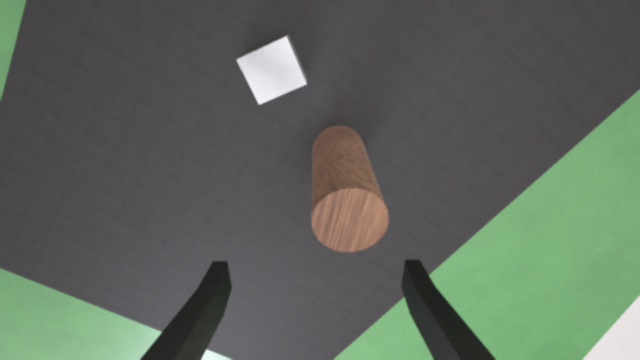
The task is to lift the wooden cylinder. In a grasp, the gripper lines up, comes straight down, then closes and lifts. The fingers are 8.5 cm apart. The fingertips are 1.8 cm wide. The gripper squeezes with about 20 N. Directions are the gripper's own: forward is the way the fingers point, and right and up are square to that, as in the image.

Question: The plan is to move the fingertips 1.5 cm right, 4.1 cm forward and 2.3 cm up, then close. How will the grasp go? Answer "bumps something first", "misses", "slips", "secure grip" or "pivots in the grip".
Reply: secure grip
